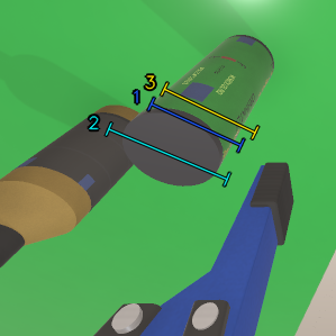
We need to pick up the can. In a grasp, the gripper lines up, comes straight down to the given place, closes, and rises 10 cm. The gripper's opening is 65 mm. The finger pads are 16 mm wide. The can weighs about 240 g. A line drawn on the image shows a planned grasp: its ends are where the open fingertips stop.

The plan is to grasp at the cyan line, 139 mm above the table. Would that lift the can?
No
